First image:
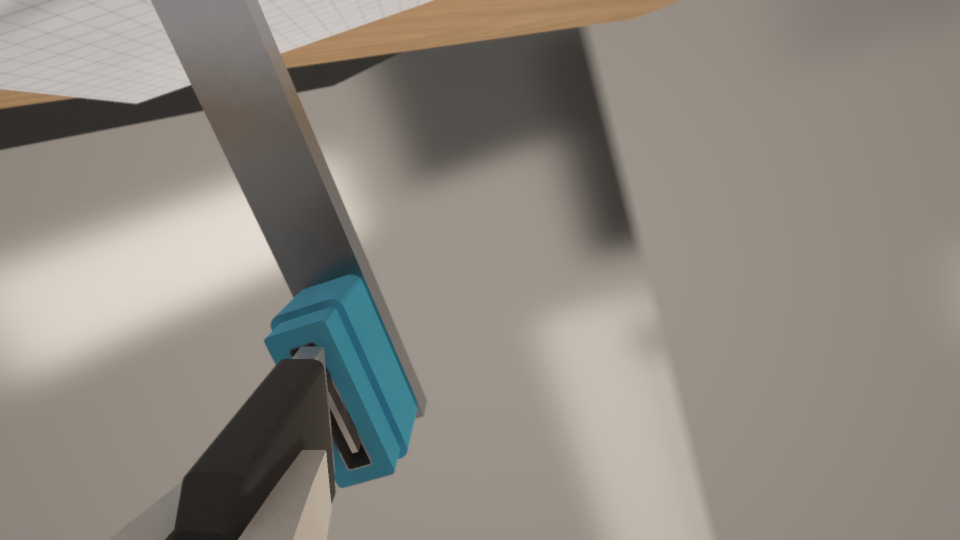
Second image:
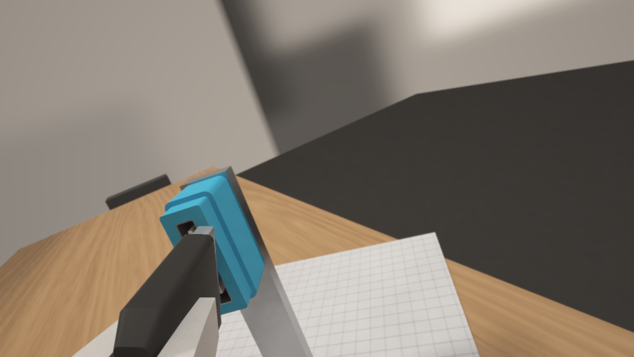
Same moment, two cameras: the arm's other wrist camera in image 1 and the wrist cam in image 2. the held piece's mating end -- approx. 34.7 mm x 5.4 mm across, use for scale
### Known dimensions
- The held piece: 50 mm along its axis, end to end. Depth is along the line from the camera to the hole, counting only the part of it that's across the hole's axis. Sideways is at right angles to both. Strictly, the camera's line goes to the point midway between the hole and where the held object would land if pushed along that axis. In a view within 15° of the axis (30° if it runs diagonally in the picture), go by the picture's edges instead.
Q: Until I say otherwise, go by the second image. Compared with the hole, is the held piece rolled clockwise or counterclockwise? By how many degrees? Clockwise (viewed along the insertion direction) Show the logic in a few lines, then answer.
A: Across its leading end, its midline runs from [203, 269] to [217, 269]
Matched to the hole, that would run from [203, 271] to [217, 267]
So it's rolled about 19° clockwise
Answer: 19° clockwise
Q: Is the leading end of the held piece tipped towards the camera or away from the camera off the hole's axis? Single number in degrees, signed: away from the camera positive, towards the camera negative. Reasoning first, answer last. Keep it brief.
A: Leading end at [210, 269]
20 mm back along its center line: [189, 306]
If it were straight, that would be at [189, 306]
The difference has a component of 0.0 px towards the camera
At about 2.68 px/mm, that's 0.0 / 2.68 = 0.0 mm
Its tail end leans asin(0.0 / 20) = 0° that way
Answer: 0
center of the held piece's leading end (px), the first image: [319, 411]
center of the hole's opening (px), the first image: [332, 409]
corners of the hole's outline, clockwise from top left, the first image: [289, 350], [313, 343], [371, 463], [349, 469]
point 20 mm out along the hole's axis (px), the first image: [303, 464]
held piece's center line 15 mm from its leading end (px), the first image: [296, 451]
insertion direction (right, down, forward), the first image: [0.01, -0.31, 0.95]
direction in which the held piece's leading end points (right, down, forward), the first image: [0.01, -0.31, 0.95]
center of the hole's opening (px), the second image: [205, 264]
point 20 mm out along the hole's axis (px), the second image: [183, 300]
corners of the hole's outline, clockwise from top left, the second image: [176, 225], [192, 220], [231, 300], [217, 304]
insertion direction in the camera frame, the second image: [0.01, -0.31, 0.95]
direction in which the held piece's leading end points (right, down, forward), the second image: [0.01, -0.31, 0.95]
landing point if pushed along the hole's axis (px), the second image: [212, 266]
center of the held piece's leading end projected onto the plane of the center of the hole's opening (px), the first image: [321, 406]
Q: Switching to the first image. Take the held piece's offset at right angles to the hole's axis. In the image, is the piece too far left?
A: Yes
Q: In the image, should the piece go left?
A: No
